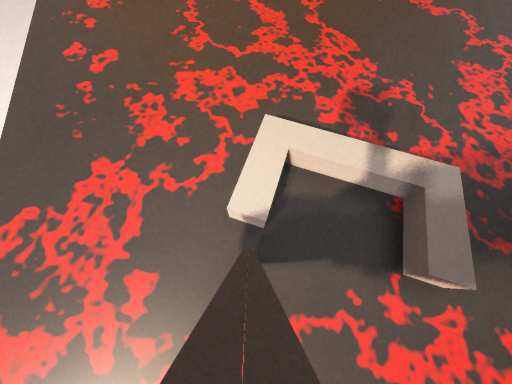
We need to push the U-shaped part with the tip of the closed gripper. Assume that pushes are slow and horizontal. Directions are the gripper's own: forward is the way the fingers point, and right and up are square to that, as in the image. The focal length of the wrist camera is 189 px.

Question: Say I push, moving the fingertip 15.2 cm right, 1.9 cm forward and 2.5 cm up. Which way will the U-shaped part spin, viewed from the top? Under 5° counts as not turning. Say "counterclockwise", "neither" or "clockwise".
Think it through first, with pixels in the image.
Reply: The push goes from (247, 260) to (446, 224).
In the image, it goes mostly right.
The center of mass is at (347, 179).
The push's line passes below the center of mass.
Pushing right, below the center of mass, turns it counterclockwise.
Answer: counterclockwise

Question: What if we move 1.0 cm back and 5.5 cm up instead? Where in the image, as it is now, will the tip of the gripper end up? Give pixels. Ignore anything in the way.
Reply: (251, 185)

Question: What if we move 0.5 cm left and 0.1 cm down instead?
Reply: (241, 261)

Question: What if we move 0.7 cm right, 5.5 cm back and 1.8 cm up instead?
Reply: (264, 303)

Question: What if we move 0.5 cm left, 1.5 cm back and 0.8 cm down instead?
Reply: (238, 286)
